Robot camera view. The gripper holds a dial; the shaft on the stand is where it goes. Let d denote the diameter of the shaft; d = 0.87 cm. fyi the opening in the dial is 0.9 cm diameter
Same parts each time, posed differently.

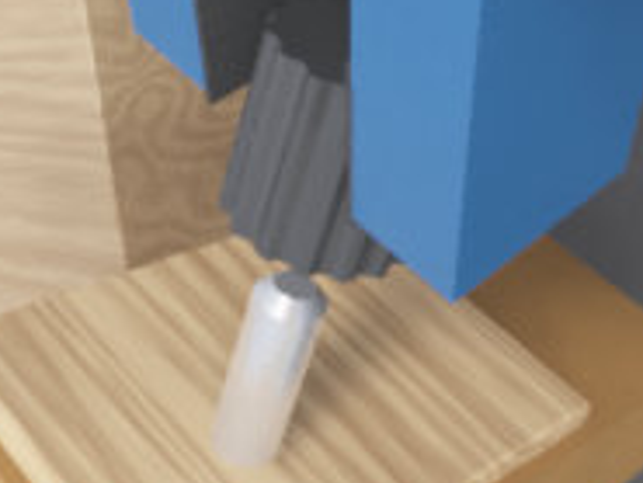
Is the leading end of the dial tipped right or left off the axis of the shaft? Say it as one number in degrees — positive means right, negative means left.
0
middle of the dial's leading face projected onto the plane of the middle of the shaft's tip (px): (295, 284)

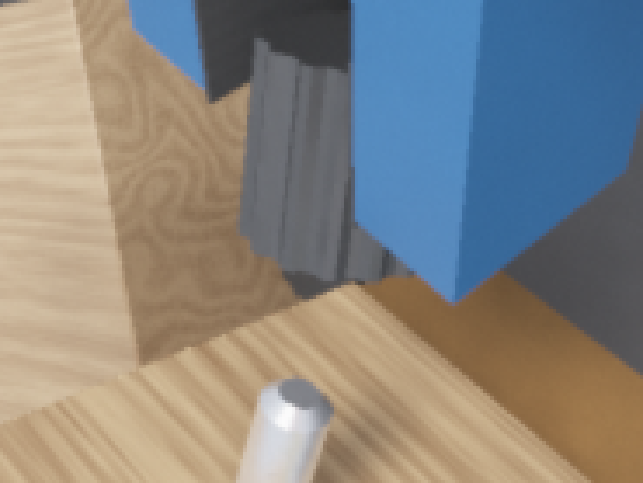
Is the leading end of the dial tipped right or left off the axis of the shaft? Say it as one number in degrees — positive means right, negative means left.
8
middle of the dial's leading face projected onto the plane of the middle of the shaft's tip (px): (294, 384)

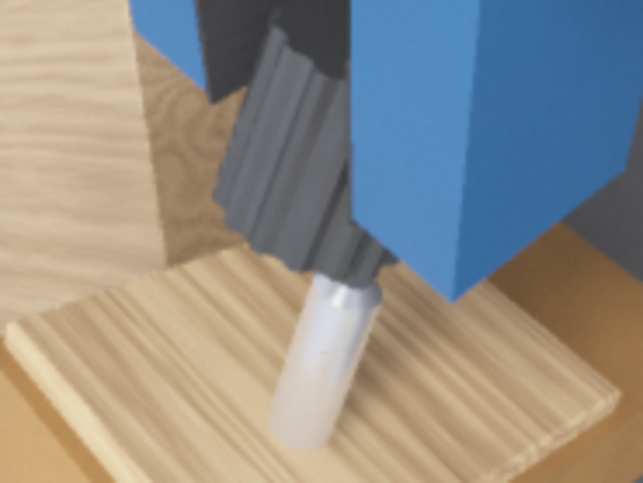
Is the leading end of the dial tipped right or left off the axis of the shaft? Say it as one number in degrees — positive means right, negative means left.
-3
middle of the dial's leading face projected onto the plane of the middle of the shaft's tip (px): (282, 298)

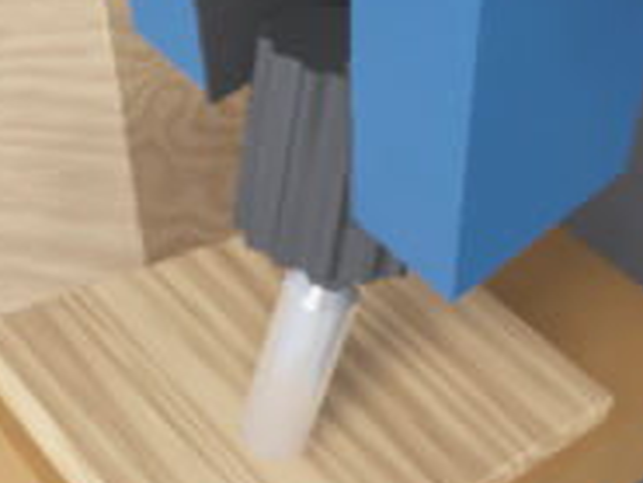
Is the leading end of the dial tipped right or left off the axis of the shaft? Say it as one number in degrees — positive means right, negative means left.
7
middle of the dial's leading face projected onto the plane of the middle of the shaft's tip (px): (313, 286)

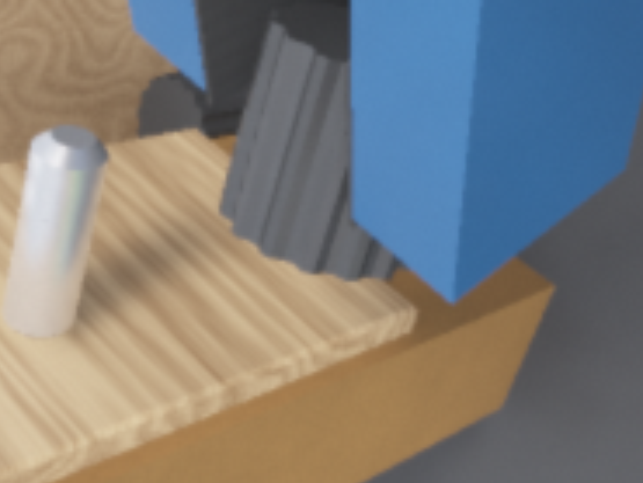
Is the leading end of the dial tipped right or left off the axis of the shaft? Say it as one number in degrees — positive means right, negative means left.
0
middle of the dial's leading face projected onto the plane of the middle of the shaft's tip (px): (311, 250)

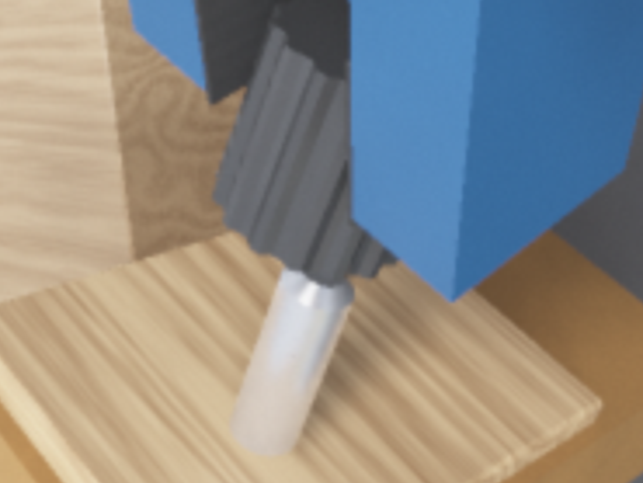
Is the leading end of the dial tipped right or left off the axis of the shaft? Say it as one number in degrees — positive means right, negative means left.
-2
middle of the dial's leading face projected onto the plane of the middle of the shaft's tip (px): (290, 268)

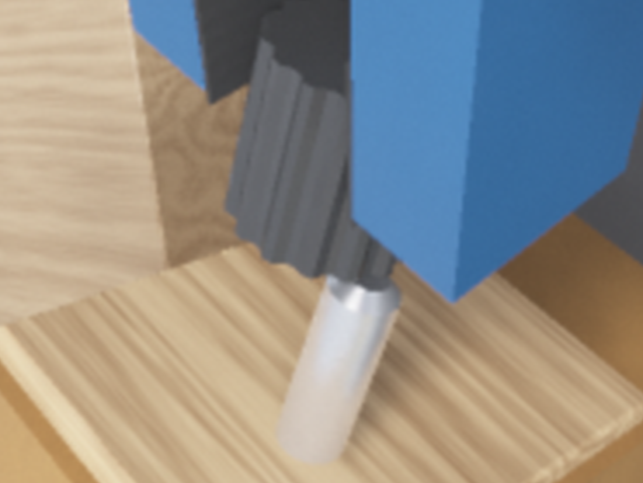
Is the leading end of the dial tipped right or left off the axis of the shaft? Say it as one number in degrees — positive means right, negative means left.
2
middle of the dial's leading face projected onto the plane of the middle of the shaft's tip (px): (311, 250)
